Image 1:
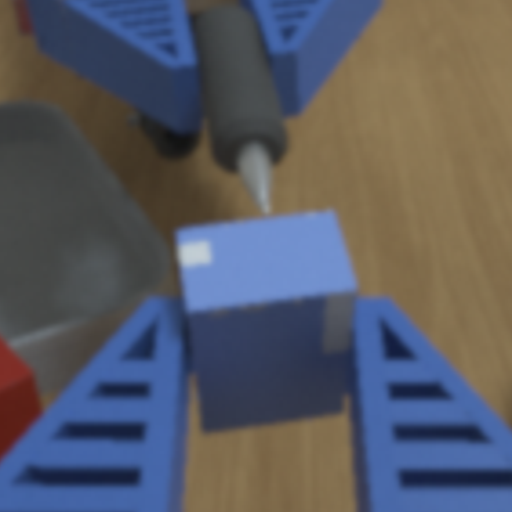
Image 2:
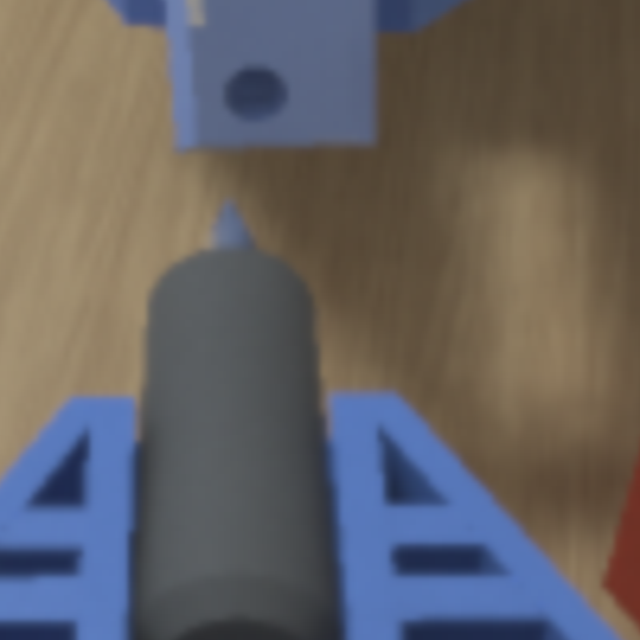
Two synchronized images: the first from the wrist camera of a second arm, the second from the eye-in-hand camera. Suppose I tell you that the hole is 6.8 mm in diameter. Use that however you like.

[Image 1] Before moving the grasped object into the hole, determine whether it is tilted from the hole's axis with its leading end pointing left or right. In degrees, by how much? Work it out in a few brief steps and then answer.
Leading end at (265, 213)
50 mm back along its center line: (225, 41)
If it were straight, that would be at (225, 41)
The difference has a component of 0.0 px right
At about 4.82 px/mm, that's 0.0 / 4.82 = 0.0 mm
Its tail end leans asin(0.0 / 50) = 0° that way
Final answer: 0°

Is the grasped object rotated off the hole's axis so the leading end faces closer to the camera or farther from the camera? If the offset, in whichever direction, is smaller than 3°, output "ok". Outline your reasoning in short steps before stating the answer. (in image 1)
Leading end at (265, 213)
50 mm back along its center line: (225, 41)
If it were straight, that would be at (225, 41)
The difference has a component of 0.0 px farther from the camera
At about 3.93 px/mm, that's 0.0 / 3.93 = 0.0 mm
Its tail end leans asin(0.0 / 50) = 0° that way
Final answer: ok

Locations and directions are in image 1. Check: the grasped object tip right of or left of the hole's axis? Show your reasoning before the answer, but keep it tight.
Leading end at (265, 213), hole at (266, 304)
Gap along the axis ≈ 19.4 mm
Pushed straight in, it lands at (286, 302)
Its miss has a component of 19.5 px right
Scale that way ≈ 6.51 px/mm
Offset = 19.5 / 6.51 = 3.0 mm
Final answer: Right
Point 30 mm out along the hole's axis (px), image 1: (238, 171)
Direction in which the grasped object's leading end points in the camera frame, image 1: [0.14, 0.71, -0.69]
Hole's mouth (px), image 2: (255, 94)
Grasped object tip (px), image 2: (228, 203)
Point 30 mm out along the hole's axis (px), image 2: (264, 266)
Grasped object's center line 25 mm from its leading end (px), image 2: (231, 377)
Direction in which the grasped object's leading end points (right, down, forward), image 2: [0.04, -0.56, 0.83]
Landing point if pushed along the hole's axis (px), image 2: (226, 98)

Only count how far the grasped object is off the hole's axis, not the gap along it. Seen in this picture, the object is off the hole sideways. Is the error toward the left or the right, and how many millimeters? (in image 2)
Toward the left, 3.1 mm
